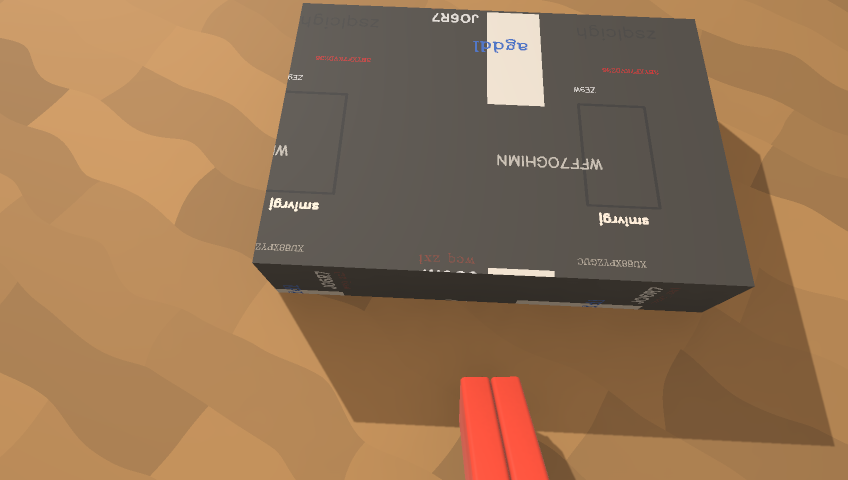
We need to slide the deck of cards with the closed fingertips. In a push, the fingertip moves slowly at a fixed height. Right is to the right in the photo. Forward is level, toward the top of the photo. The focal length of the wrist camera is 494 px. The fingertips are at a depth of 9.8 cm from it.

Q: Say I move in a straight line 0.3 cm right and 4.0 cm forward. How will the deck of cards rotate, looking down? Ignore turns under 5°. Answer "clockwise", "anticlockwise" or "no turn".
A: no turn

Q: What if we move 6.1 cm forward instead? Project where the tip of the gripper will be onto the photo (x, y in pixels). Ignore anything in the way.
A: [475, 139]

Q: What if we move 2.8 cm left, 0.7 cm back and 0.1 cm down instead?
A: [345, 434]
